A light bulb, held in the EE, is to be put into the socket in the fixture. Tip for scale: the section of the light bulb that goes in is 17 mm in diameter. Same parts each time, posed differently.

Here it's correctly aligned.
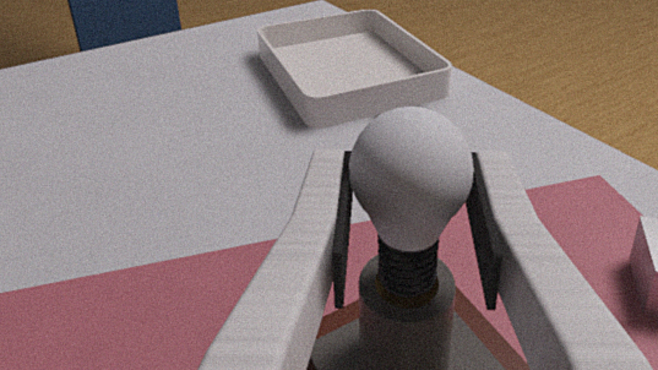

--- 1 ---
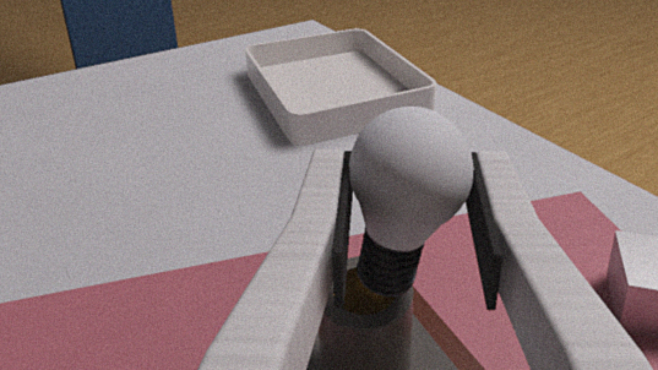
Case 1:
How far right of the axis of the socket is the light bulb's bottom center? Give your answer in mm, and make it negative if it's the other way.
+5.8

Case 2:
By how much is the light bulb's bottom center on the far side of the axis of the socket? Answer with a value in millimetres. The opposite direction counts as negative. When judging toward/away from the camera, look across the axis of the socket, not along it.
-0.2

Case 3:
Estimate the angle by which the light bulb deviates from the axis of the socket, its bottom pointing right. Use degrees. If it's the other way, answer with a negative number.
-10

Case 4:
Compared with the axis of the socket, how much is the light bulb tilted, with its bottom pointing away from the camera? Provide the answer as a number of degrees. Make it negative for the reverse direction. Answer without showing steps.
+2
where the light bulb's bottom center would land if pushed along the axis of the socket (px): [385, 289]

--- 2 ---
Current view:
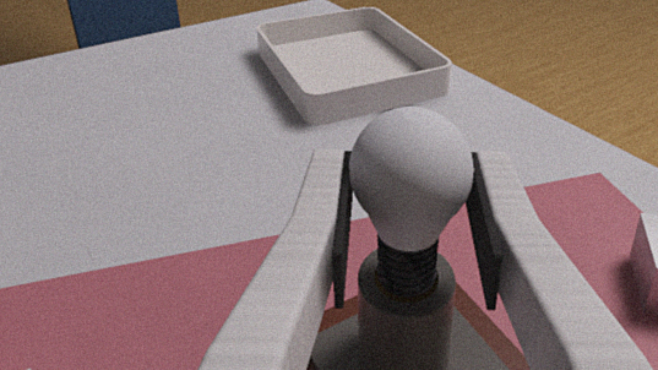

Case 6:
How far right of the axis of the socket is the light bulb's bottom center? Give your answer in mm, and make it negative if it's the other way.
0.0

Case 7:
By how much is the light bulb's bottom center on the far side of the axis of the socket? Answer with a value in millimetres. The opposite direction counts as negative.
+0.4

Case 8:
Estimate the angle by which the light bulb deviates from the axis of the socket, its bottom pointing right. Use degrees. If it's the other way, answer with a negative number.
0

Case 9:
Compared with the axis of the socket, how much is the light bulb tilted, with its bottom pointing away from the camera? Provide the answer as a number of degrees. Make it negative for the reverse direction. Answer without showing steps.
0
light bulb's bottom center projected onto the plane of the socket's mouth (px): [406, 275]

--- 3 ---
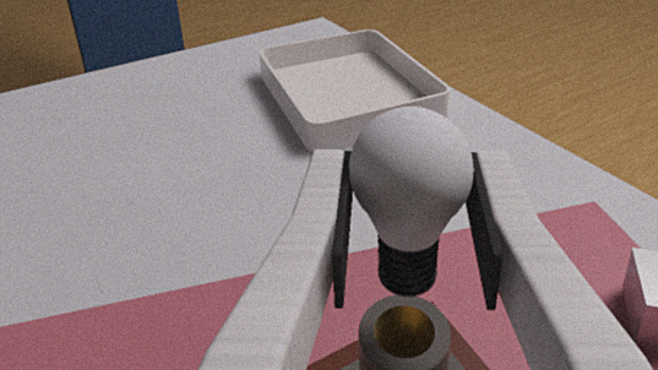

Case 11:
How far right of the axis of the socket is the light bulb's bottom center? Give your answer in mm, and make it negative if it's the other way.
+0.3

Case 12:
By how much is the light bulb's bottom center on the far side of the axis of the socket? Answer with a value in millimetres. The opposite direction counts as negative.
+0.2

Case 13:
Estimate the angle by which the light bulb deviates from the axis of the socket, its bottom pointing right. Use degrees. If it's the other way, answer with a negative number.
0

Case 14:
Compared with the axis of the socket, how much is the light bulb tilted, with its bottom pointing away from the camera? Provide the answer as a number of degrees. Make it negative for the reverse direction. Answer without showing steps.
0
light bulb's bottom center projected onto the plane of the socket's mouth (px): [405, 330]

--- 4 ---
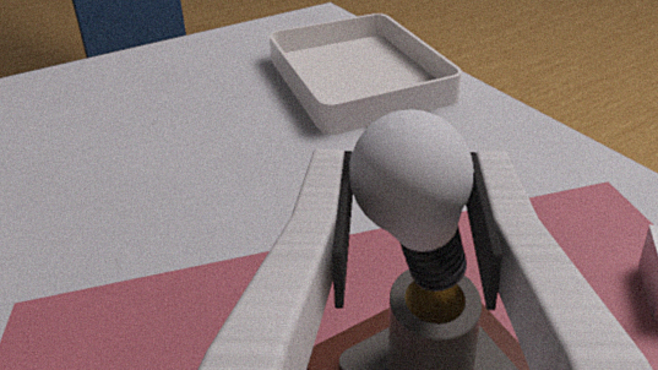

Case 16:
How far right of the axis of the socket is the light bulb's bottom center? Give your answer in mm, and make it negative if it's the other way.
+0.4

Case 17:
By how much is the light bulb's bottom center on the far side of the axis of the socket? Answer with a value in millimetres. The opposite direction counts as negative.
-2.0

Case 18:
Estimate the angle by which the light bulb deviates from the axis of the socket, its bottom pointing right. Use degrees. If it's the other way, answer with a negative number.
+14

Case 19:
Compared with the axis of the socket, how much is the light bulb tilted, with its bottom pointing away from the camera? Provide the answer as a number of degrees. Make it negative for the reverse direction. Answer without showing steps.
+6
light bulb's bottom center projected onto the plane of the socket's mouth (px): [436, 303]
